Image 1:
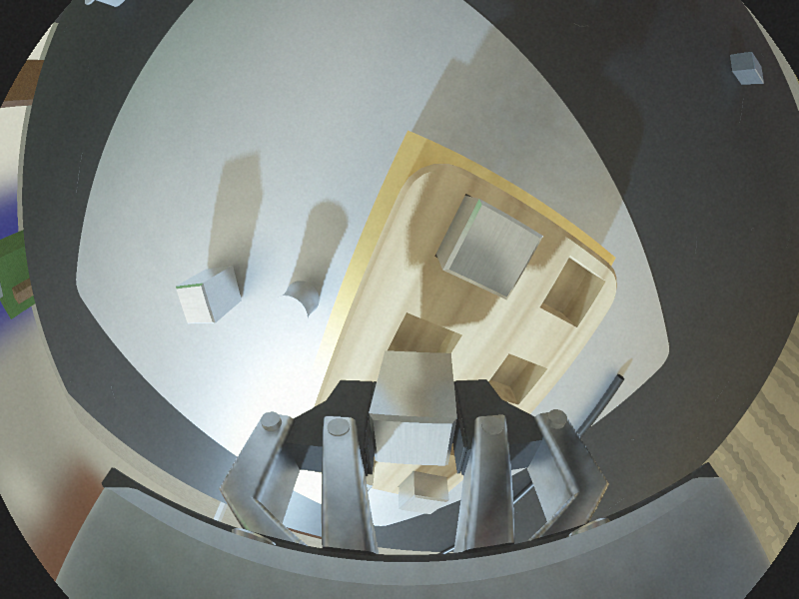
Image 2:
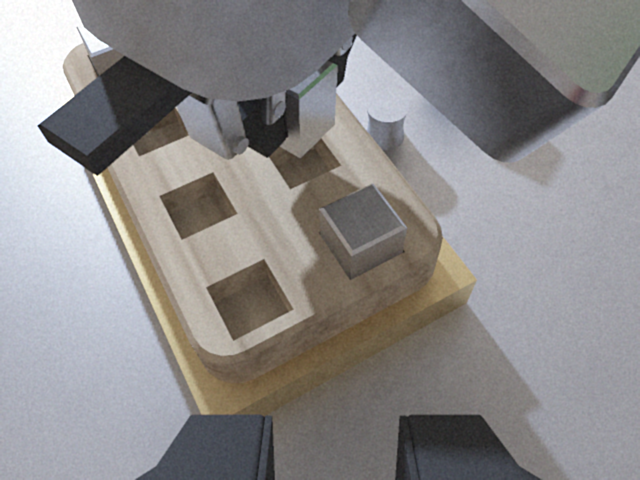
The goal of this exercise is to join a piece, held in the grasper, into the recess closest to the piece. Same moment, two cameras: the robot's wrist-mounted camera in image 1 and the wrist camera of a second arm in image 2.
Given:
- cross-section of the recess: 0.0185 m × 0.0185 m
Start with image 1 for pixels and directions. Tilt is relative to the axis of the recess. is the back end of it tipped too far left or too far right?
left
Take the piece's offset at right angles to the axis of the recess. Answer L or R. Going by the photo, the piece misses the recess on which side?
L
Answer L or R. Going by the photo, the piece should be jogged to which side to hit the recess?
R
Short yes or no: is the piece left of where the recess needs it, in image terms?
Yes
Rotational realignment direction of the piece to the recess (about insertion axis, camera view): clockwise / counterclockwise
clockwise
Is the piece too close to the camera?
No.
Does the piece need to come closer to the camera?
Yes.
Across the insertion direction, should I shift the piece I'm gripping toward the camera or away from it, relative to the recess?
I should shift it toward the camera.
